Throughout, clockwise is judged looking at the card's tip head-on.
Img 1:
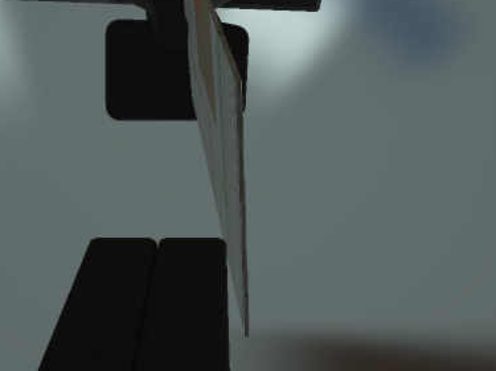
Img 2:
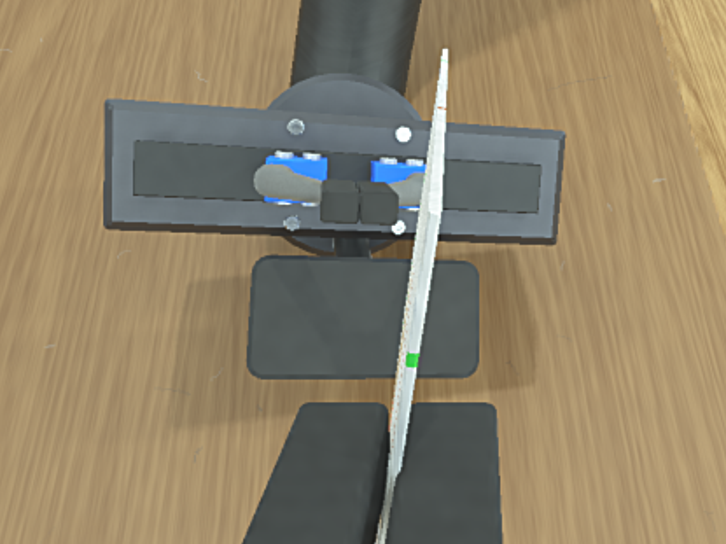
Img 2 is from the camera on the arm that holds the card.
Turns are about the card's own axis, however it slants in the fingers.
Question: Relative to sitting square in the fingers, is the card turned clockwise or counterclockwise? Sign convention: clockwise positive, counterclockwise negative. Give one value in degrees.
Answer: -9.4
